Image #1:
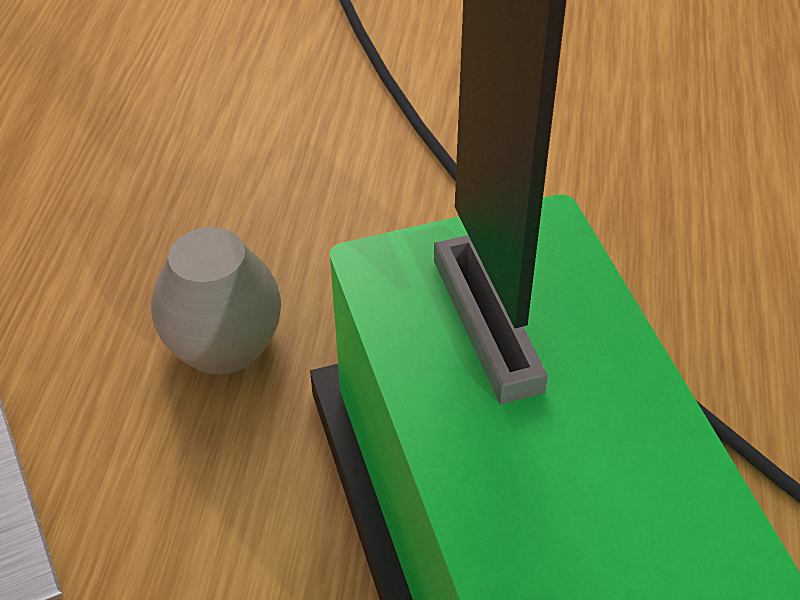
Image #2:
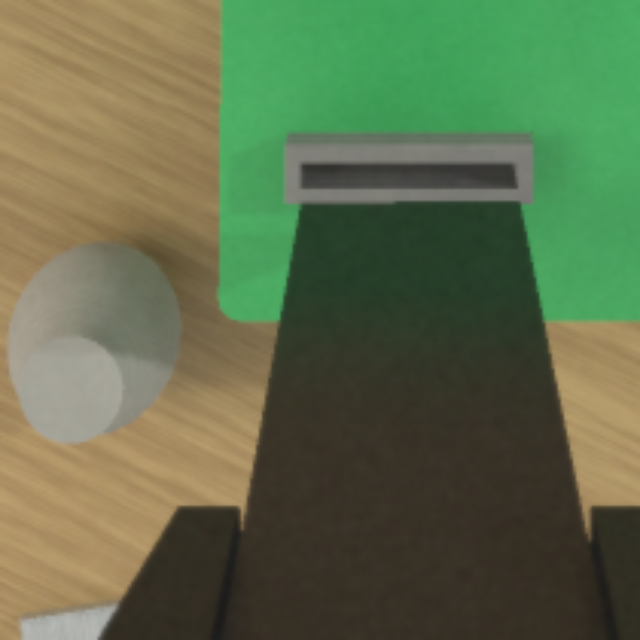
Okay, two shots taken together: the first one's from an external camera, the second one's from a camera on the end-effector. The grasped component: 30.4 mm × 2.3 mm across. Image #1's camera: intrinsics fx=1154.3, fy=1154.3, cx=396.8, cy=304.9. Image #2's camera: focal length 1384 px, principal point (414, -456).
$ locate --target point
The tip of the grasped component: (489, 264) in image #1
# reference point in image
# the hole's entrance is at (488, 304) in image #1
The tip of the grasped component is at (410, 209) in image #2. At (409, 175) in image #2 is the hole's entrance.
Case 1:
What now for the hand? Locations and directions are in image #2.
It's lined up and straight, so push it straight in.
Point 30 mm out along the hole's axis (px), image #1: (497, 180)
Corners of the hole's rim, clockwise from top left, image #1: (449, 246), (468, 242), (530, 367), (509, 372)
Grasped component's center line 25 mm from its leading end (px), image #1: (497, 155)
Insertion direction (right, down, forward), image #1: [0.01, 0.67, 0.75]
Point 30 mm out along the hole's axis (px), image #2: (408, 270)
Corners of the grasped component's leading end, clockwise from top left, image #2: (301, 201), (520, 200), (520, 218), (300, 218)
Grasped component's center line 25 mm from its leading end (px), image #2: (411, 296)
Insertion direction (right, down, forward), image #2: [0.00, 0.06, 1.00]
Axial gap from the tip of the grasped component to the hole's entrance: 10.8 mm
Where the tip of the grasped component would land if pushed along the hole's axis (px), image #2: (410, 178)
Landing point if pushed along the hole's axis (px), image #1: (486, 305)
